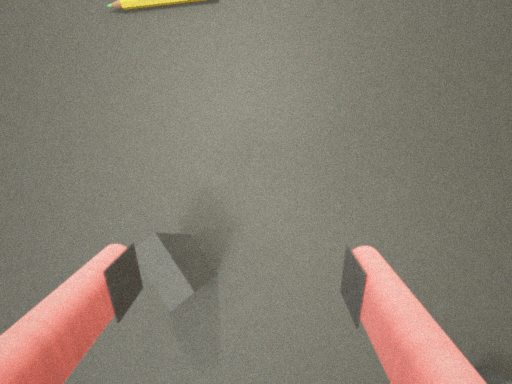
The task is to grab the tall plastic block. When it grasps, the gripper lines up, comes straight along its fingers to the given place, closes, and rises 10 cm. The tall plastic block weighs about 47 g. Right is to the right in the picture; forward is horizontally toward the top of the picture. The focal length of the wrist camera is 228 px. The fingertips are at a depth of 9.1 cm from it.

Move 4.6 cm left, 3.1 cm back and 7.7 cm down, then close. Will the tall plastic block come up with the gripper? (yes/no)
no

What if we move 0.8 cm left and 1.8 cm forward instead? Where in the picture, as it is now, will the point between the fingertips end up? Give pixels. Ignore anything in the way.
[220, 222]

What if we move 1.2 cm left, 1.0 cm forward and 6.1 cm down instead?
[230, 240]
